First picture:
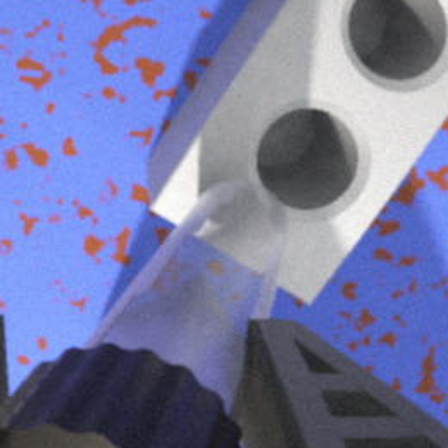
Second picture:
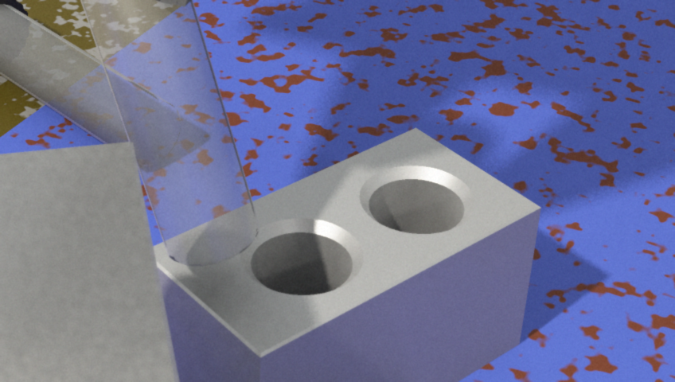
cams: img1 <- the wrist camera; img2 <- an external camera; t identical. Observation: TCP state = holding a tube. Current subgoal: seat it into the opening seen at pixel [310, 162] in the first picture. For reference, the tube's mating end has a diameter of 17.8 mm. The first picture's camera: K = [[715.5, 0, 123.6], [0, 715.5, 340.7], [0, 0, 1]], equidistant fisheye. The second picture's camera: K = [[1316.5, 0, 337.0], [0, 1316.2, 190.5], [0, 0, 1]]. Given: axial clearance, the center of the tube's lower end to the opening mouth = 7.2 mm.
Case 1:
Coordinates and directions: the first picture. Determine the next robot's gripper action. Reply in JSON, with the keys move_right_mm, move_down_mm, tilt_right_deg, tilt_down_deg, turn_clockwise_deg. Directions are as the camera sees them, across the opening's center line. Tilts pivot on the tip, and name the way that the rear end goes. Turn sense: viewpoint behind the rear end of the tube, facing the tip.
{"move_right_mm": 13.6, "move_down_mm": -10.6, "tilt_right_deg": 16, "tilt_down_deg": 1, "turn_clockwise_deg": 0}
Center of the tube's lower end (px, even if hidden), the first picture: (240, 227)
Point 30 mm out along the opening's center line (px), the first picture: (358, 210)
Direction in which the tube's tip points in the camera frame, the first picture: [0.29, -0.42, 0.86]
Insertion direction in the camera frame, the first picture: [0.01, -0.46, 0.89]
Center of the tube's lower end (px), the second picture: (214, 241)
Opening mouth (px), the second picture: (302, 255)
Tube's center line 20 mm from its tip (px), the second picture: (184, 148)
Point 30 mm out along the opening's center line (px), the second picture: (305, 123)
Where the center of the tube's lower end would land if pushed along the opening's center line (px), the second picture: (215, 271)
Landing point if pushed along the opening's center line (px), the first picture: (234, 215)
